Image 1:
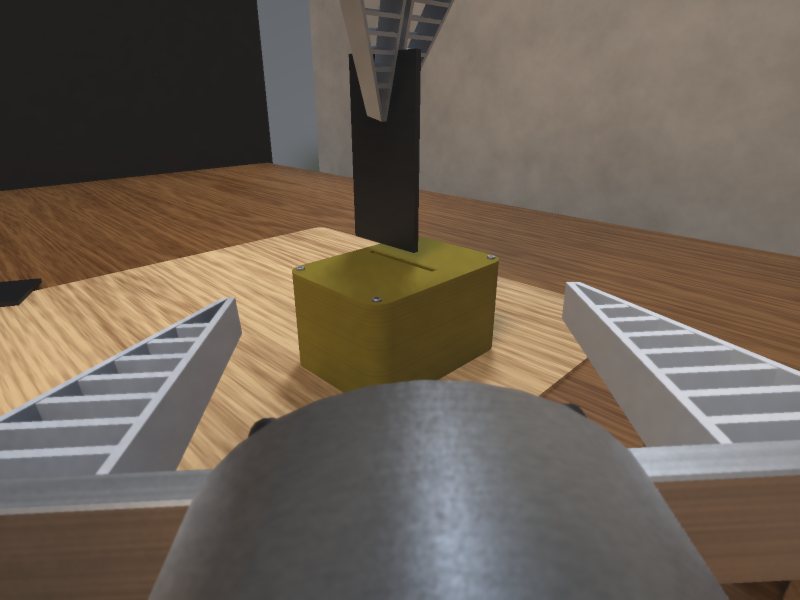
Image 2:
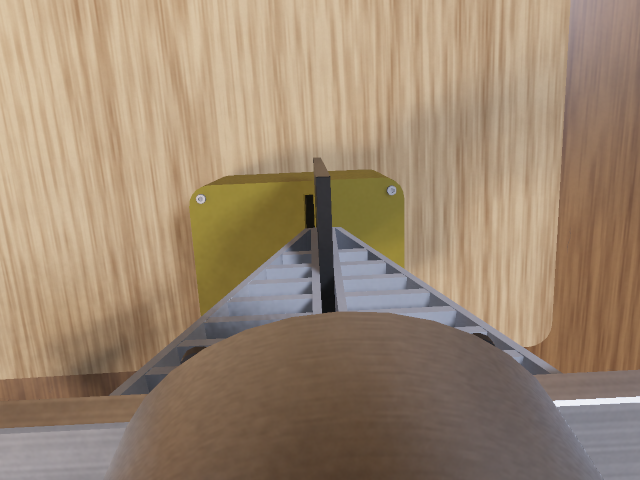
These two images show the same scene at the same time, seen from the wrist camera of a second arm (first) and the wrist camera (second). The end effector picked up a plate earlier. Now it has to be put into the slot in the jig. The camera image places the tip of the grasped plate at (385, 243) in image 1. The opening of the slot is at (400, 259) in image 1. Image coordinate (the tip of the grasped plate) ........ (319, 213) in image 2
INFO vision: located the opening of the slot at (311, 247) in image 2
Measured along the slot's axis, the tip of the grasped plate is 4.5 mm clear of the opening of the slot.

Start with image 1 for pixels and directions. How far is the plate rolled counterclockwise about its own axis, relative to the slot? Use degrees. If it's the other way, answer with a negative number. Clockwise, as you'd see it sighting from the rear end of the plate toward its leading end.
0.0
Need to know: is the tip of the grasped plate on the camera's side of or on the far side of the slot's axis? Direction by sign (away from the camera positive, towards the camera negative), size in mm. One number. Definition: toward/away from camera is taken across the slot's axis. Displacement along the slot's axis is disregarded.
+14.2
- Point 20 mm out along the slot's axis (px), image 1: (400, 221)
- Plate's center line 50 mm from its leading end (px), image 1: (383, 146)
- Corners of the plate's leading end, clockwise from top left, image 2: (313, 157), (320, 157), (325, 265), (317, 266)
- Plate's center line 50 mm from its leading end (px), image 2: (322, 238)
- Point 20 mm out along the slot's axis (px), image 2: (311, 259)
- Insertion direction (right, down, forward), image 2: [-0.02, -0.22, 0.98]
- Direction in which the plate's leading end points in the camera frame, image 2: [-0.02, -0.22, 0.98]
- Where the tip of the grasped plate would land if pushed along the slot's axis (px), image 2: (319, 211)
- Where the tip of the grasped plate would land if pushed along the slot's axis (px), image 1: (385, 251)
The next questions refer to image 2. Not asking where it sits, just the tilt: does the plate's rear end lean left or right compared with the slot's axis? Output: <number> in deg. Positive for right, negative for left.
0.0
